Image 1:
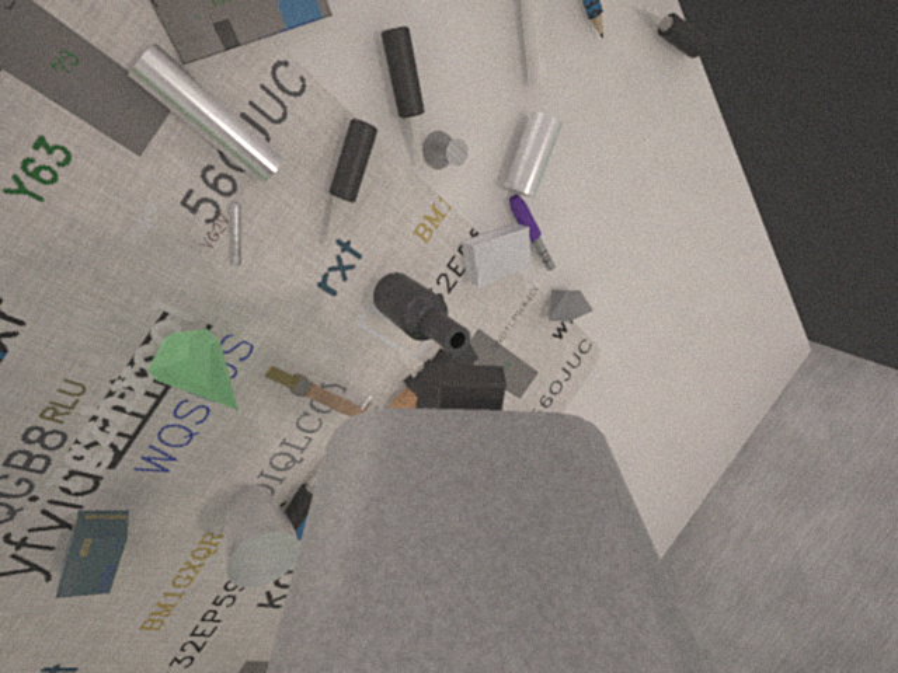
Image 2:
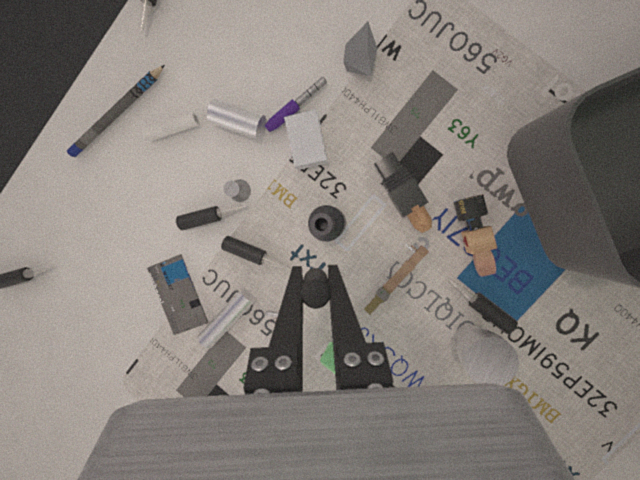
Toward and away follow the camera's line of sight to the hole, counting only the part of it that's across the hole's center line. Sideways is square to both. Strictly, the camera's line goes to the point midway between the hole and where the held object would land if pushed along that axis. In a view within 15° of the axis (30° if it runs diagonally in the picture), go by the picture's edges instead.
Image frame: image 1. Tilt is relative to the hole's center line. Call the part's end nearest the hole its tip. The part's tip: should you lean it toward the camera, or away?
away

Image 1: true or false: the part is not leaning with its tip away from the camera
true

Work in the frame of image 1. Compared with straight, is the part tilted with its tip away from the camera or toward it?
It's tilted with its tip toward the camera.

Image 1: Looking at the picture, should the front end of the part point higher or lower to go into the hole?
lower

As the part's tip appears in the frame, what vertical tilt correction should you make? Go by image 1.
Tip tilted down

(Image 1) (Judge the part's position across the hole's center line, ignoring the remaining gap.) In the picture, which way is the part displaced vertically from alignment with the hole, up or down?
Down

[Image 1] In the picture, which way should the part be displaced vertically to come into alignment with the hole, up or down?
Up

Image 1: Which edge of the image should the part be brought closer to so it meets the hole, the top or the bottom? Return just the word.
top

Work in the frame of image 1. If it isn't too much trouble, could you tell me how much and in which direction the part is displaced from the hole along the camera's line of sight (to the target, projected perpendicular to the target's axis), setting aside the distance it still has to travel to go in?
24 mm toward the camera

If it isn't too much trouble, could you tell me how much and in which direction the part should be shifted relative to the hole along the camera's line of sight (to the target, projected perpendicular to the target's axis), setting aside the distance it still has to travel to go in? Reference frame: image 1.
24 mm away from the camera
